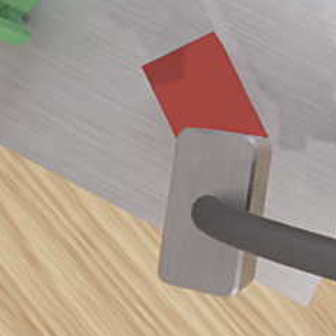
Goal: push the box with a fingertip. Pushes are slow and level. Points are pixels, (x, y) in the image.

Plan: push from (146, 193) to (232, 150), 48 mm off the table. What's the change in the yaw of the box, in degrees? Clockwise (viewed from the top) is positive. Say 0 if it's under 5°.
-39
